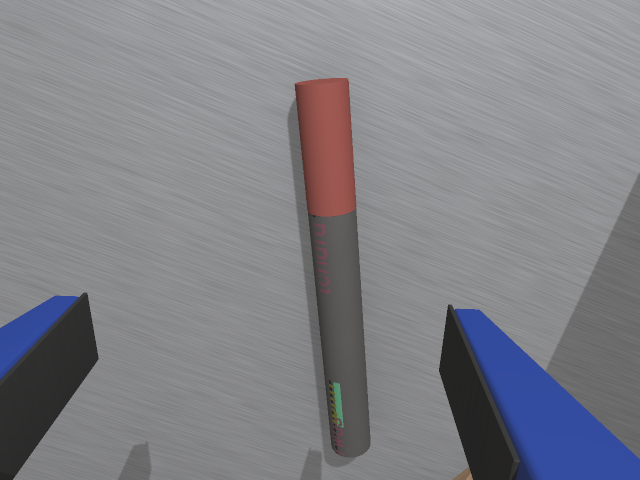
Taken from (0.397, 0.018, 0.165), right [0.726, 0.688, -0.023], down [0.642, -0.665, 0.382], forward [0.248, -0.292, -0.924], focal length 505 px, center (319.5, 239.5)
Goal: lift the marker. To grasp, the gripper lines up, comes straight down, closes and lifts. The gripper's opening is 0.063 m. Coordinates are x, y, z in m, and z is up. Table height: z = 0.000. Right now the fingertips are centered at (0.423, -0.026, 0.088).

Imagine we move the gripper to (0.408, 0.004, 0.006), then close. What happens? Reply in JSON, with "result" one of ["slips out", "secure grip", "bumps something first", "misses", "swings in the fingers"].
{"result": "secure grip"}

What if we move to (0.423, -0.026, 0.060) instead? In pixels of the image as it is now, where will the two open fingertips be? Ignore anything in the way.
(145, 262) and (418, 270)

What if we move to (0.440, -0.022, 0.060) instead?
(215, 294) and (480, 303)

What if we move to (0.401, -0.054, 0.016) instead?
(85, 215) and (283, 221)
